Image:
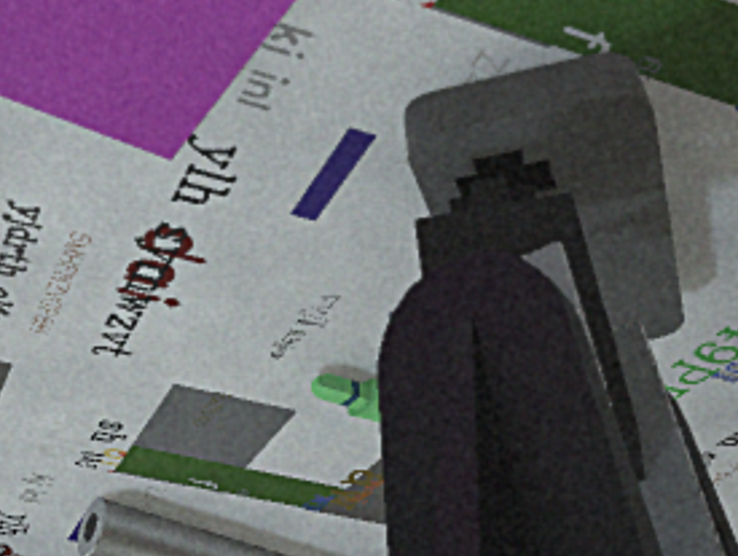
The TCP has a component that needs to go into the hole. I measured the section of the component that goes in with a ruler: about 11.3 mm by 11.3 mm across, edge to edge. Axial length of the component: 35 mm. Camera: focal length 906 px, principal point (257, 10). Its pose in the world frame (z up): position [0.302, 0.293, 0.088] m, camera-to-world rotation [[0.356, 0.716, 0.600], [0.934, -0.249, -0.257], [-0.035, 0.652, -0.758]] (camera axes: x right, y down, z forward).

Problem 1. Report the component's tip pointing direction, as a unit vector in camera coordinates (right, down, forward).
[0.02, -0.68, 0.73]
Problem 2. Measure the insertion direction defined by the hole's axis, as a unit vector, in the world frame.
[0.00, 0.00, -1.00]
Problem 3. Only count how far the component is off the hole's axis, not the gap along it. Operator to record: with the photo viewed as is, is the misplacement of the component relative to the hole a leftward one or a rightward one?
Leftward
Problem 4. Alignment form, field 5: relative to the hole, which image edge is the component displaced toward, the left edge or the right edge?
Left edge
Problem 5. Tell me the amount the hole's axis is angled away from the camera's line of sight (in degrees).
52.4
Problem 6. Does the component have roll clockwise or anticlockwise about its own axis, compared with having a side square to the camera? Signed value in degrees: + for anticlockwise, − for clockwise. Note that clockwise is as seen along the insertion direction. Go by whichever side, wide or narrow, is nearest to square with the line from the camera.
2.2
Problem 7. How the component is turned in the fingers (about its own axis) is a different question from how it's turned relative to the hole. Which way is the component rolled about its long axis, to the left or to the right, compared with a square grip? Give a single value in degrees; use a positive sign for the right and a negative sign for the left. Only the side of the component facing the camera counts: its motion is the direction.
20.8
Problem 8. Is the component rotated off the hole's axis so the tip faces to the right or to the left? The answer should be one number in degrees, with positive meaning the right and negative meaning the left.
-0.2
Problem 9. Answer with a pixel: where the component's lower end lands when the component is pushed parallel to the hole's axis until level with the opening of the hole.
(489, 186)
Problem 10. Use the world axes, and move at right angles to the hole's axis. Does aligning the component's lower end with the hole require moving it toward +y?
Yes
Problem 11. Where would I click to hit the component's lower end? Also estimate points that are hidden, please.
(492, 201)
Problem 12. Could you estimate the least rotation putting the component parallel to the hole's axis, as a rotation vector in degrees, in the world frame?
[0, -2, 0]
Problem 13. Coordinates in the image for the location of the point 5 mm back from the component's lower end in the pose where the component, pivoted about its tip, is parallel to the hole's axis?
(498, 231)
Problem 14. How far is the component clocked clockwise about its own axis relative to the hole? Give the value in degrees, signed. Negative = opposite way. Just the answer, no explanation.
2.2
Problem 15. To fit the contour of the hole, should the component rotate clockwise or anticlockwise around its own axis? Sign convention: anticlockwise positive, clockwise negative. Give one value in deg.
2.2
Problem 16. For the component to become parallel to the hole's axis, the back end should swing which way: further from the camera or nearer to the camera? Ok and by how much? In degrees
2.4° nearer
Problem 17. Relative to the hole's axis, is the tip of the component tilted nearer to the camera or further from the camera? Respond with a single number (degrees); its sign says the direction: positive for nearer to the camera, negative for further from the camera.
2.4
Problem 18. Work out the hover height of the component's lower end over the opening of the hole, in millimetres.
2
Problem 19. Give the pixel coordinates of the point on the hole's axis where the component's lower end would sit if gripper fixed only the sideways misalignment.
(508, 198)
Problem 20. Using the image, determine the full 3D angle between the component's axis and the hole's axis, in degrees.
2.4
